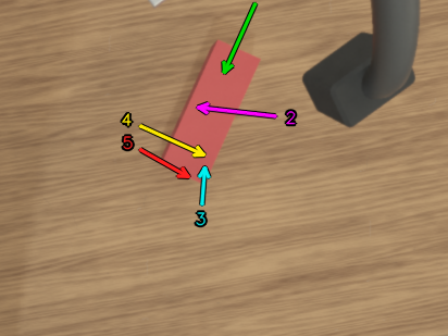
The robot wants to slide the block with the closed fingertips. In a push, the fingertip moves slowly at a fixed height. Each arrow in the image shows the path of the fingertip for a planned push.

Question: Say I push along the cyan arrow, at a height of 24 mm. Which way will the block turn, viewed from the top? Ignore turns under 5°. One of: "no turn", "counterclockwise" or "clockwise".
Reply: no turn
